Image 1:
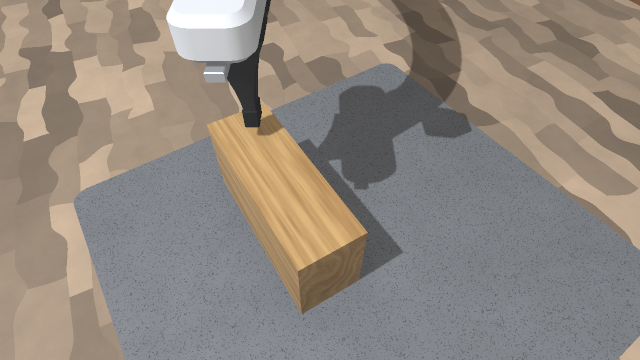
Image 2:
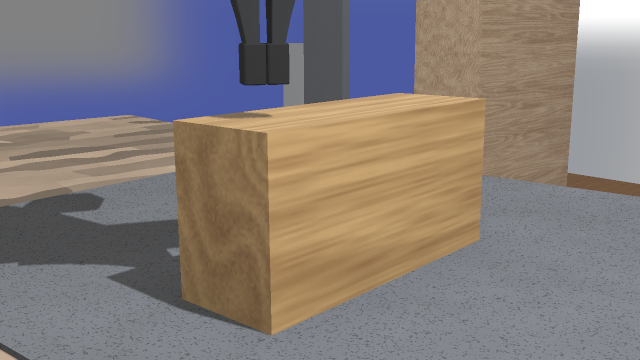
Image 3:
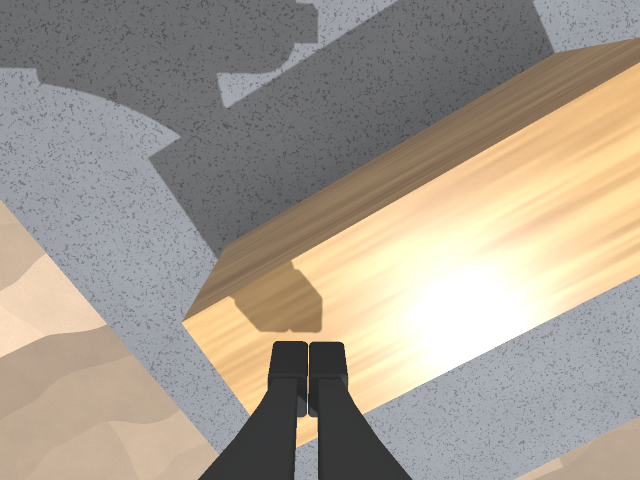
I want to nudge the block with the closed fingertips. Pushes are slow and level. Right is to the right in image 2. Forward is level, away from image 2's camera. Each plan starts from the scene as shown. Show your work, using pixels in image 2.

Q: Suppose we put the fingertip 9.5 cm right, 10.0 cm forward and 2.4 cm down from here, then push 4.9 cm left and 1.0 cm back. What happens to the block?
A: Center of mass: (348, 189)
Path: (455, 112) to (366, 115)
Looking along the push, its line passes 5.5 cm right of the center of mass.
Pushing on the right turns it counterclockwise.
Answer: It slides, and turns counterclockwise by about 20° (seen from above).

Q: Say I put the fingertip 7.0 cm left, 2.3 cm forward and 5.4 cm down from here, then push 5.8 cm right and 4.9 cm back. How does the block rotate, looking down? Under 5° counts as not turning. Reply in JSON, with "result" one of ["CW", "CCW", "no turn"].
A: Center of mass: (348, 189)
Path: (112, 204) to (230, 236)
Looking along the push, its line passes 7.4 cm right of the center of mass.
Pushing on the right turns it counterclockwise.
Answer: {"result": "CCW"}

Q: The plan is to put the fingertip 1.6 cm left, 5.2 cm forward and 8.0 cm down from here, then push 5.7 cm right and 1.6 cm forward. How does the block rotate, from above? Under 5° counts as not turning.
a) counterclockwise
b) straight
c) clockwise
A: Center of mass: (348, 189)
Path: (244, 240) to (358, 230)
Looking along the push, its line passes 3.3 cm left of the center of mass.
Pushing on the left turns it clockwise.
Answer: c

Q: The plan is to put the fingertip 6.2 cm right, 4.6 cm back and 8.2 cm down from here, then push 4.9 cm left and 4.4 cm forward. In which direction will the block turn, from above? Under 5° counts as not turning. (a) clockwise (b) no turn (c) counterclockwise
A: Center of mass: (348, 189)
Path: (434, 326) to (298, 282)
Looking along the push, its line passes 4.0 cm left of the center of mass.
Pushing on the left turns it clockwise.
Answer: a

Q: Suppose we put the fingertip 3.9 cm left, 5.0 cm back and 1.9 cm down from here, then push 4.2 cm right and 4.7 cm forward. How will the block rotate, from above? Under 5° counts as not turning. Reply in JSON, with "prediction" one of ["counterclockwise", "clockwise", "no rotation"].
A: Center of mass: (348, 189)
Path: (134, 155) to (272, 133)
The line of the push goes through the center of mass.
That leaves almost no lever to turn it.
Answer: {"prediction": "no rotation"}
